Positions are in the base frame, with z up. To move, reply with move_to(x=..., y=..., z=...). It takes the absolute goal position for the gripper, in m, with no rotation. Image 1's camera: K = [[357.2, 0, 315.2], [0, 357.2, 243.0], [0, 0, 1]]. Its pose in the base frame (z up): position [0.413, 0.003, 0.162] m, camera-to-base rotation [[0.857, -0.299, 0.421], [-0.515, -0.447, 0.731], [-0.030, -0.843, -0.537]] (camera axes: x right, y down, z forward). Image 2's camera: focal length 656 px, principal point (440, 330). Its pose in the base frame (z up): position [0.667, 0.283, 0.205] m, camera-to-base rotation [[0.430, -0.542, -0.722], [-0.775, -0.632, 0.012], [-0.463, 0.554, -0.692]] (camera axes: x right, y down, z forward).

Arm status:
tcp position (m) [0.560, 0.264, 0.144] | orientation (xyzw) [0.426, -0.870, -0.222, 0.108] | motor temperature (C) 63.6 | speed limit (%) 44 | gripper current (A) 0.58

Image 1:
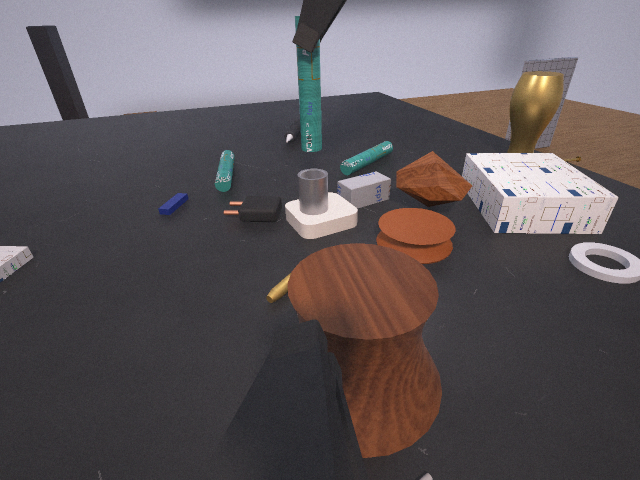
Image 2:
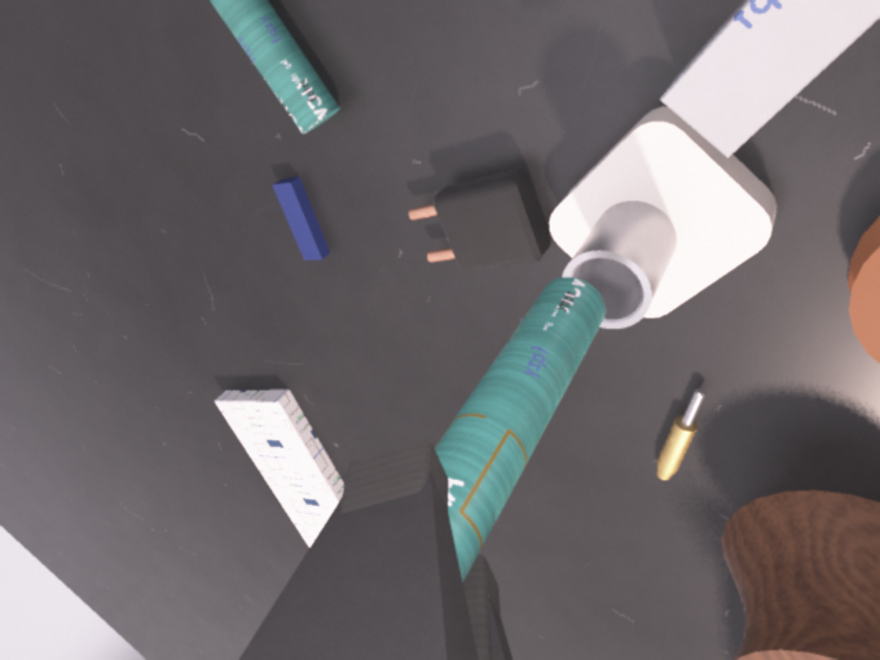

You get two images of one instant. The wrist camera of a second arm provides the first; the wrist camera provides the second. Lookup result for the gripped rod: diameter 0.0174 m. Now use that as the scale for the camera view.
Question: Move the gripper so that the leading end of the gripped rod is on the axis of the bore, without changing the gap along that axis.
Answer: move_to(x=0.556, y=0.257, z=0.144)

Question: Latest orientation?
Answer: [0.426, -0.870, -0.222, 0.108]

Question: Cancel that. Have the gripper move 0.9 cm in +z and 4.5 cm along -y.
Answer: move_to(x=0.560, y=0.219, z=0.153)
